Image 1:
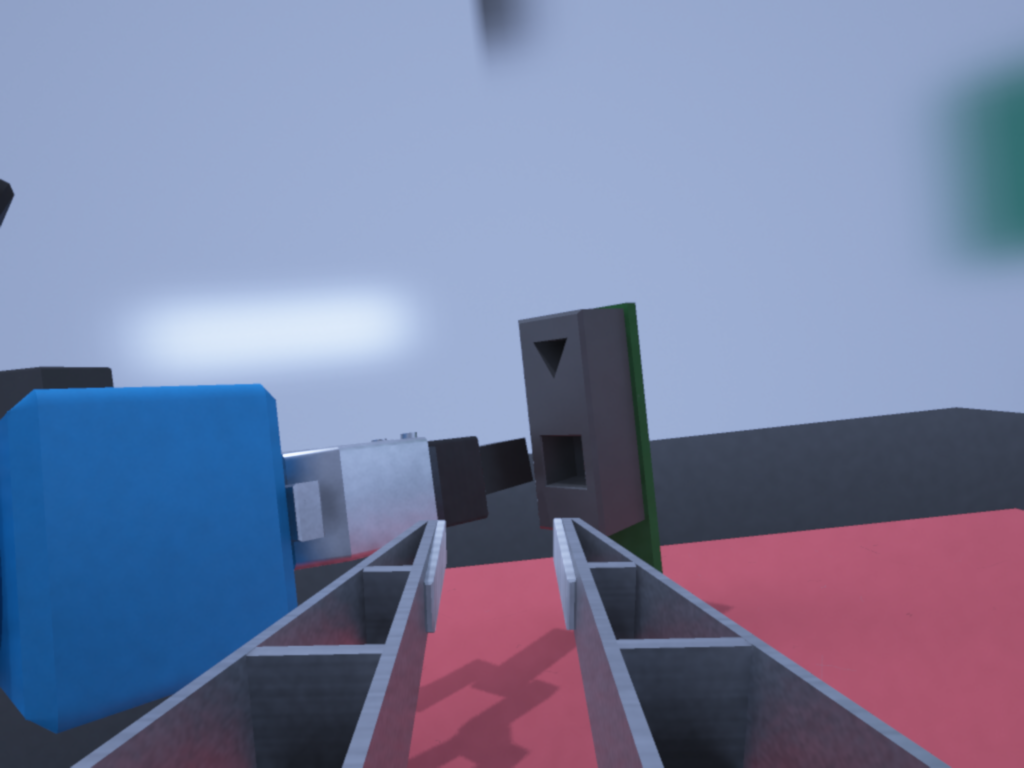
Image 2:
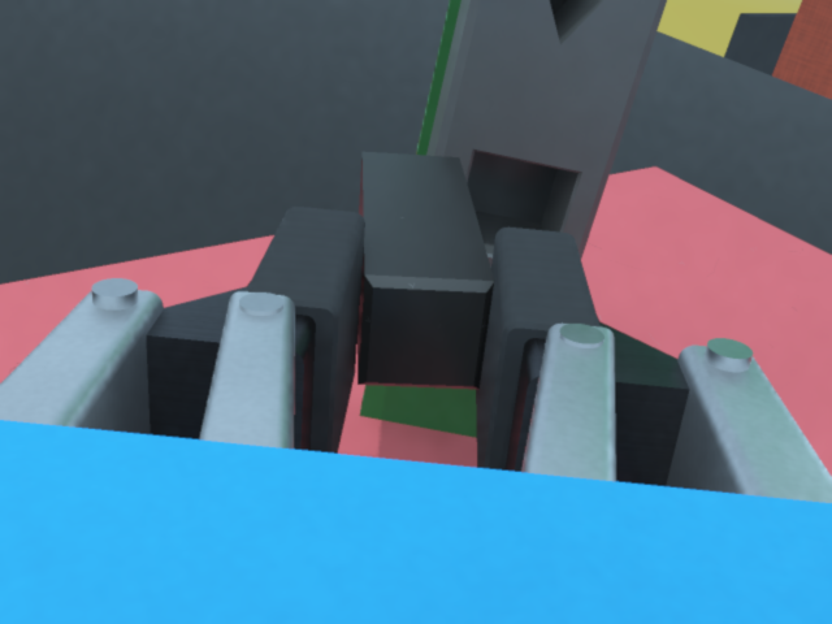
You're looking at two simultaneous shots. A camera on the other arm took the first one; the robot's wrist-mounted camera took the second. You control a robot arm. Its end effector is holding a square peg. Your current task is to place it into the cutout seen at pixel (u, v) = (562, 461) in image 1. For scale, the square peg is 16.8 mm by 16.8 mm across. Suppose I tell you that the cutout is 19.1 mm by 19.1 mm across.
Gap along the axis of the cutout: 5.2 mm
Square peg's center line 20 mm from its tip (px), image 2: (413, 245)
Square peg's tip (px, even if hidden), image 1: (514, 461)
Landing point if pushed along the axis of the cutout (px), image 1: (523, 458)
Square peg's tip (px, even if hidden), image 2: (406, 197)
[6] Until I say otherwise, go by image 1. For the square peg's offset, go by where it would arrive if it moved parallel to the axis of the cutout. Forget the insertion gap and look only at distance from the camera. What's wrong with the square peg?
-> Too far from the camera.
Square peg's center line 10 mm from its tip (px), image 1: (497, 465)
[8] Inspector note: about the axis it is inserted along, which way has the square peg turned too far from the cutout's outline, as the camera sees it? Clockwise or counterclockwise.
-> counterclockwise
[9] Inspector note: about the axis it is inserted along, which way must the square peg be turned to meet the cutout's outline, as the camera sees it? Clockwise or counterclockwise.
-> clockwise
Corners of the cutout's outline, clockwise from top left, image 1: (540, 436), (580, 436), (585, 488), (545, 485)
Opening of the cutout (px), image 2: (513, 211)
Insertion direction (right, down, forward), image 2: [0.03, -0.49, 0.87]
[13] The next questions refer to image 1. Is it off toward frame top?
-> Yes
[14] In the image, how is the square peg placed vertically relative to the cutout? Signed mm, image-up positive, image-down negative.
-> +5.0 mm
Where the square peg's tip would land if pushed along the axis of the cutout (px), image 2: (408, 186)
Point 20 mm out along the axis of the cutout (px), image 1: (526, 471)
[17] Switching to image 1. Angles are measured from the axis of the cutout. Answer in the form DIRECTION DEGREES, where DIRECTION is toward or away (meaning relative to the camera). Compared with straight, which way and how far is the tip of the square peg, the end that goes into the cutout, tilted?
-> away 5
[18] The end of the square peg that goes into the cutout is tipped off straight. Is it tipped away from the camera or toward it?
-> away
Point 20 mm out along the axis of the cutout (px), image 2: (520, 260)
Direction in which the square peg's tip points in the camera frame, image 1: [0.62, -0.06, 0.78]
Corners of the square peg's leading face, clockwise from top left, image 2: (368, 156), (451, 161), (443, 236), (363, 232)
